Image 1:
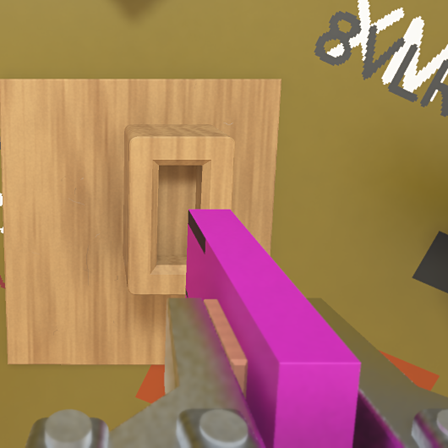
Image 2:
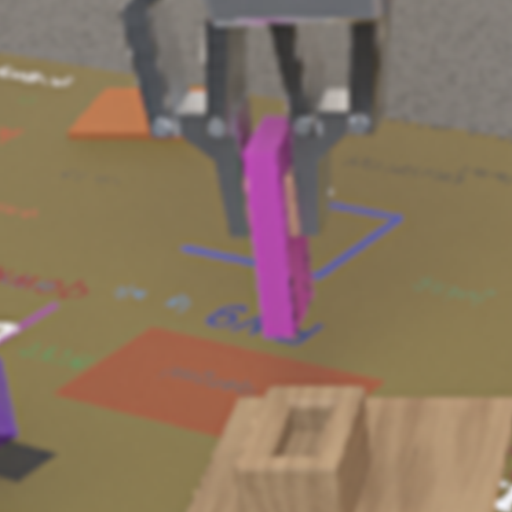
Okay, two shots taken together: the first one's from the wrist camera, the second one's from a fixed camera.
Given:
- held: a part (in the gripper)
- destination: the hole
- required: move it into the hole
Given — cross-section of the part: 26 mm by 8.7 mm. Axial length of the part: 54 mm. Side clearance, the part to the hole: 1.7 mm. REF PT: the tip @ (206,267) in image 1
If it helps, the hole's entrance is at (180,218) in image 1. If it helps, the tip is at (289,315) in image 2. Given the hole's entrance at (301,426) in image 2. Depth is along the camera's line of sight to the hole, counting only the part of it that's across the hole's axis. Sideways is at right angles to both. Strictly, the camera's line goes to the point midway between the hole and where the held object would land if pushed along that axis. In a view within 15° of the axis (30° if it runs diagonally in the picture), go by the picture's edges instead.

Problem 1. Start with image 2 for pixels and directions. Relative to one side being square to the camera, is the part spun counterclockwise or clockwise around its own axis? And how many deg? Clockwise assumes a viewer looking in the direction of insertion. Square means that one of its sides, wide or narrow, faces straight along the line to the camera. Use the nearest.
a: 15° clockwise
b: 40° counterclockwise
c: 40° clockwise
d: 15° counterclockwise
a
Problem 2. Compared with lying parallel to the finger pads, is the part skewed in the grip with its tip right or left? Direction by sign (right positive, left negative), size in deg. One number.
0
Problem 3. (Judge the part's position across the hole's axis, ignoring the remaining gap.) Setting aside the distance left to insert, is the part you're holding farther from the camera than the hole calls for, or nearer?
Nearer
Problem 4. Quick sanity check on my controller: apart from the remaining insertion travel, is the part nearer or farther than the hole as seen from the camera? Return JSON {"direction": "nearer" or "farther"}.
{"direction": "nearer"}
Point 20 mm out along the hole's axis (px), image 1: (193,244)
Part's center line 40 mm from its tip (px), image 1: (268,386)
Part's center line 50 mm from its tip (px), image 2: (271,148)
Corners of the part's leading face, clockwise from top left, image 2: (283,294), (314,294), (295,337), (263,337)
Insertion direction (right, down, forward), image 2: [0.05, 0.93, 0.35]
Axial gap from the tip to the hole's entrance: 35 mm
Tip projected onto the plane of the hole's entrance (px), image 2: (301,427)
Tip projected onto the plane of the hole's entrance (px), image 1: (180,215)
